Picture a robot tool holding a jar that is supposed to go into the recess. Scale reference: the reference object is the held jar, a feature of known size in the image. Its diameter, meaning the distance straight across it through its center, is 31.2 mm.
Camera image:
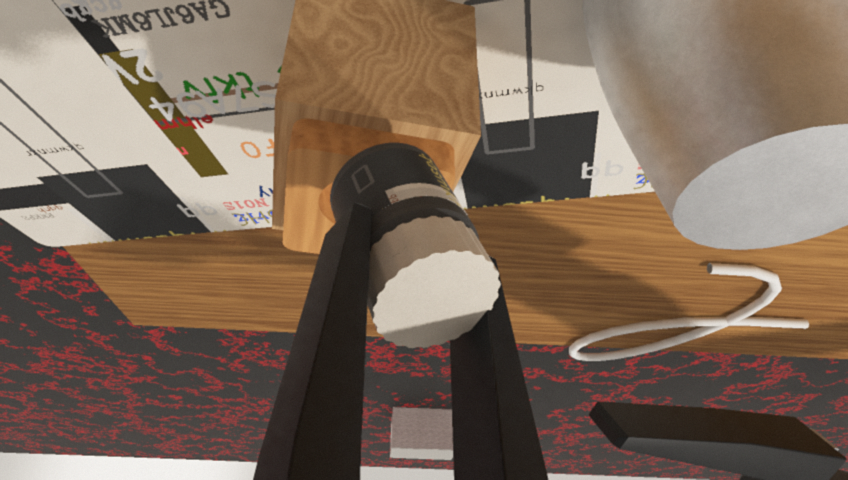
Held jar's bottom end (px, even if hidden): (384, 188)
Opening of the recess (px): (369, 206)
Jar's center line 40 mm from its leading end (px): (430, 285)
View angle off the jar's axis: 37.4°
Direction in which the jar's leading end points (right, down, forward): [-0.30, -0.62, 0.73]
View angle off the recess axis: 55.7°
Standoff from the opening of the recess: 8.6 mm
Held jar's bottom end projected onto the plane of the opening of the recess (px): (385, 164)
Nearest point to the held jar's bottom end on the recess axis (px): (367, 229)
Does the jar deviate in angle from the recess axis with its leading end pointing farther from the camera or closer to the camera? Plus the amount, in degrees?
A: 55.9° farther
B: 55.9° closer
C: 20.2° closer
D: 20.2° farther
D
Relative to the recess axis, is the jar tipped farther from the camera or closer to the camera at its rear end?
Closer
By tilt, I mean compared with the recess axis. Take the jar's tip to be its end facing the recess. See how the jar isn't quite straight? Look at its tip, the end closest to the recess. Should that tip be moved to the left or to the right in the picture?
Right
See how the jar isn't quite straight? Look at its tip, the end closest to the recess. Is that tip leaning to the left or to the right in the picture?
Left
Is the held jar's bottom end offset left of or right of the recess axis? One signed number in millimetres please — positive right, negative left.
+4.0
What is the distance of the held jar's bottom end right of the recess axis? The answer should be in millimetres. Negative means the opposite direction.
+4.0
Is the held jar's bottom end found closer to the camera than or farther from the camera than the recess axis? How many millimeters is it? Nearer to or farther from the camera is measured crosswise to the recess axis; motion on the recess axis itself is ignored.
Closer, 22.2 mm
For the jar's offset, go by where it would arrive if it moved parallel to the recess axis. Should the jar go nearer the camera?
No
